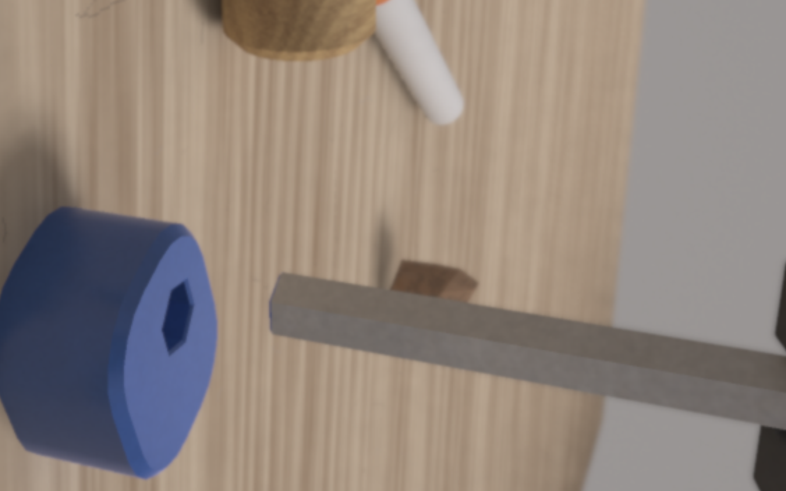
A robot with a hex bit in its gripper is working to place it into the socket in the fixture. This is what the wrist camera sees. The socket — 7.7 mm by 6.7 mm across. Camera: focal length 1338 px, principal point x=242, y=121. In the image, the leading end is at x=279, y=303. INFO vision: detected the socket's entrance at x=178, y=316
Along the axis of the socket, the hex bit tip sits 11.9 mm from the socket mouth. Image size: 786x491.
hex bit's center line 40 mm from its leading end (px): x=697, y=376
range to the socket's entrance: 14.3 cm
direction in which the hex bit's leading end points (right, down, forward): [-0.92, -0.11, 0.38]
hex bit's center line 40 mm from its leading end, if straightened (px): x=698, y=375
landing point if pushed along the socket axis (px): x=171, y=284
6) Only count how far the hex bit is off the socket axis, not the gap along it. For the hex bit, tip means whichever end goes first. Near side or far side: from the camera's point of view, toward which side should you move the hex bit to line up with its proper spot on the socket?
Far side
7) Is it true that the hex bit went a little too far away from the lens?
No
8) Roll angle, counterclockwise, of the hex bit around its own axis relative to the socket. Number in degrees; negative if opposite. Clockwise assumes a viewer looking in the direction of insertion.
-20
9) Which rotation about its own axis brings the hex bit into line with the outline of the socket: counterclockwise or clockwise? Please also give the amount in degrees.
counterclockwise, 20°
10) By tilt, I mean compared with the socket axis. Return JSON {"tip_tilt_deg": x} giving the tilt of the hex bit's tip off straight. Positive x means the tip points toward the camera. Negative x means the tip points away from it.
{"tip_tilt_deg": -2}
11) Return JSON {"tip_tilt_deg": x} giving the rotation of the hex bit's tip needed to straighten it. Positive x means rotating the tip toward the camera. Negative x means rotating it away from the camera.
{"tip_tilt_deg": 2}
